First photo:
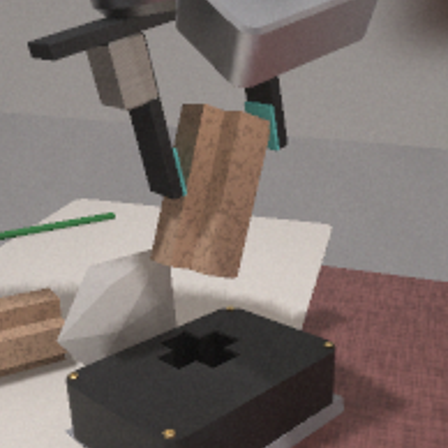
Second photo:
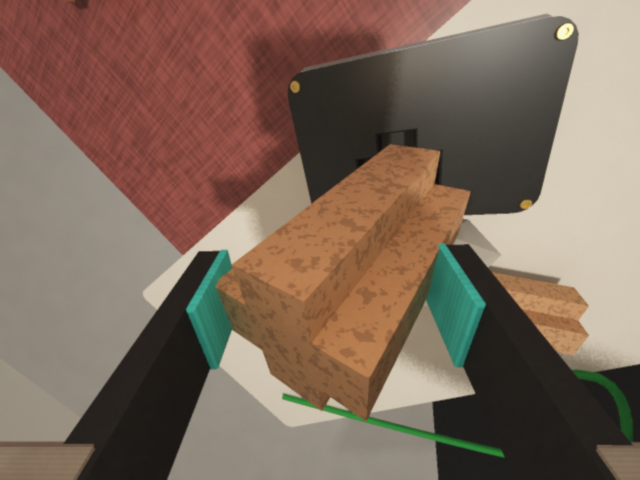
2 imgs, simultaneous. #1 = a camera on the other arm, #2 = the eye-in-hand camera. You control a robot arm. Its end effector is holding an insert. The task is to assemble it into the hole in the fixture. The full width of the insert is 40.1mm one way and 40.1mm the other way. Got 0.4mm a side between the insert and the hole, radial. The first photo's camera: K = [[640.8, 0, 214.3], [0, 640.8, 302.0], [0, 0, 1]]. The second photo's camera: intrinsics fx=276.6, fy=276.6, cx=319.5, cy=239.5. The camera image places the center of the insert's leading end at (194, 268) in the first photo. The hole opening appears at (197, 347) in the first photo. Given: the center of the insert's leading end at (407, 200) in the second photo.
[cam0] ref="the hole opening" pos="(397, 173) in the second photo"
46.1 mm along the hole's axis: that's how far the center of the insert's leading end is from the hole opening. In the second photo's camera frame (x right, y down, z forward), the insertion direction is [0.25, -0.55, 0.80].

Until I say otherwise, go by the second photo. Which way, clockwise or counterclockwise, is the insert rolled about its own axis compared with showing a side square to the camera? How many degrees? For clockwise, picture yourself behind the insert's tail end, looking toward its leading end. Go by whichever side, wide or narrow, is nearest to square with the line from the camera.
28° counterclockwise
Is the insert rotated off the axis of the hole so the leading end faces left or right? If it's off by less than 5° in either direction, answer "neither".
Right
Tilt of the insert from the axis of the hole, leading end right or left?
Right
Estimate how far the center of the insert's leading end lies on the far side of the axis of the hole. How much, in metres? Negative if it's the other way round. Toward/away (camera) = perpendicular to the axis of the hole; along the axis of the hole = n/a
-0.0063
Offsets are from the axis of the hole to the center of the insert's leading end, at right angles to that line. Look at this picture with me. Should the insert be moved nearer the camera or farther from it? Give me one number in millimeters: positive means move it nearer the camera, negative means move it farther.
-6.3 mm
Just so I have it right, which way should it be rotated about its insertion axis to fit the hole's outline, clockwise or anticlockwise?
Anticlockwise
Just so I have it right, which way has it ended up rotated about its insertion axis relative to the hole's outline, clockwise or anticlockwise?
Clockwise
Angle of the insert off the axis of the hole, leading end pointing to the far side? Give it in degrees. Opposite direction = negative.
-2
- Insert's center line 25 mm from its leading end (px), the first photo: (205, 216)
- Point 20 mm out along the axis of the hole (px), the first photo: (195, 312)
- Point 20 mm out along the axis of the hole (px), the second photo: (396, 188)
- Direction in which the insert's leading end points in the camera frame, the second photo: [0.57, -0.53, 0.63]
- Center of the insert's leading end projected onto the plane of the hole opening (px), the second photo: (406, 161)
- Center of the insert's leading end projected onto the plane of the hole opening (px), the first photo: (198, 354)
